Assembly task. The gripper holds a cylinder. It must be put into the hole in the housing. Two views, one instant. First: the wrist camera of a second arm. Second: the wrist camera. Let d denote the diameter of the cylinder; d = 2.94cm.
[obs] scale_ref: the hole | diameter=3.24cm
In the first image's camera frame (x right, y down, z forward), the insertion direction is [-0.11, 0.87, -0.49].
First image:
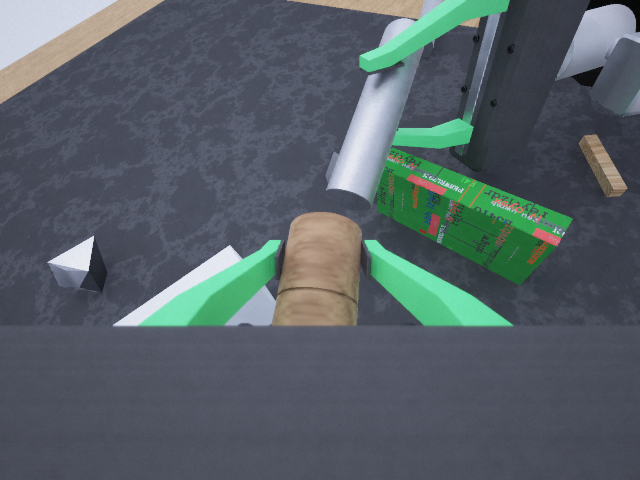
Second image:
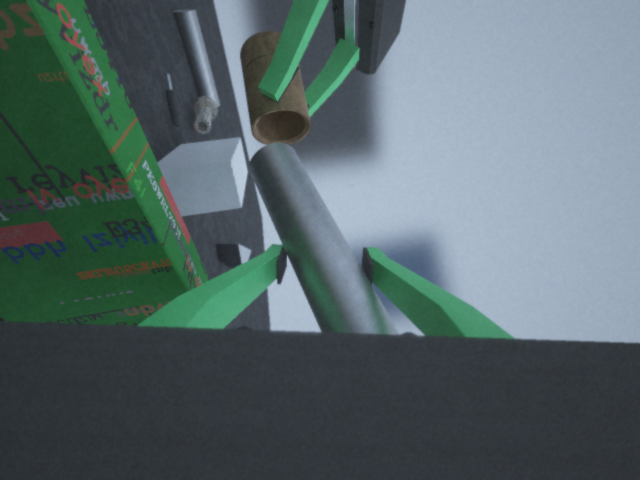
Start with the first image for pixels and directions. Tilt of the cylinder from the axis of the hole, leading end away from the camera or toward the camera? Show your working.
Leading end at [348, 200]
50 mm back along its center line: [372, 130]
If it were straight, that would be at [353, 142]
The difference has a component of 16.7 px toward the camera
At about 1.21 px/mm, that's 16.7 / 1.21 = 13.8 mm
Its back end leans asin(13.8 / 50) = 16° that way, so its leading end points away from the camera
=> Away
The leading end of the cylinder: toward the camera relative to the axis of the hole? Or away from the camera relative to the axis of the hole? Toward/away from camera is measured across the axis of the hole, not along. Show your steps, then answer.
The first image: leading end at [348, 200], hole at [325, 232]
The second image: leading end at [273, 163], hole at [281, 129]
Let g be the gap along the axis, d the offset away from the first image's camera, and s the offset to the right in the first image
s ≈ 10.8 mm
In the first image it looks 21.0 mm out along the axis: 0.86 g - 0.51 d + 0.02 s = 21.0
In the second image it looks -8.4 mm across the axis (right is positive): -0.99 d - 0.16 s = -8.4
Solving: g = 28.2 mm, d = 6.7 mm
=> Away
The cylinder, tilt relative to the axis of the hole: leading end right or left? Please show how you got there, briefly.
Leading end at [348, 200]
50 mm back along its center line: [372, 130]
If it were straight, that would be at [353, 142]
The difference has a component of 16.9 px right
At about 1.51 px/mm, that's 16.9 / 1.51 = 11.2 mm
Its back end leans asin(11.2 / 50) = 13° that way, so its leading end points left
=> Left
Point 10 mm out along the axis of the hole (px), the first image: [327, 217]
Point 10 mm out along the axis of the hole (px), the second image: [284, 142]
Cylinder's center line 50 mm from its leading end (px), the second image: [306, 227]
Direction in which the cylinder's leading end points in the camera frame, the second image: [-0.41, -0.79, 0.46]
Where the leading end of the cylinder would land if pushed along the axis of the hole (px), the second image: [266, 122]
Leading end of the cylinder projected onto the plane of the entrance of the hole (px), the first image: [344, 240]
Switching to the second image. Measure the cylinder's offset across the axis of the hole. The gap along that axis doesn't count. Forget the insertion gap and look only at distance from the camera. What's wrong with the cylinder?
Too close to the camera.
